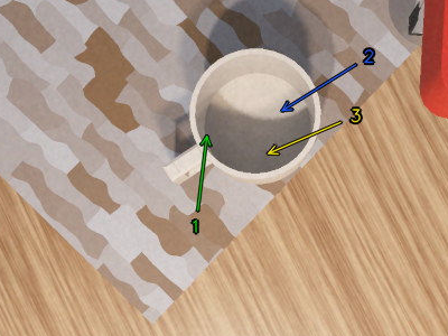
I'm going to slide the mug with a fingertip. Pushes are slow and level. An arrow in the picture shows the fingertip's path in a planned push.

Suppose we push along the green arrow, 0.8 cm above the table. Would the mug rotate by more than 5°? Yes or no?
Yes
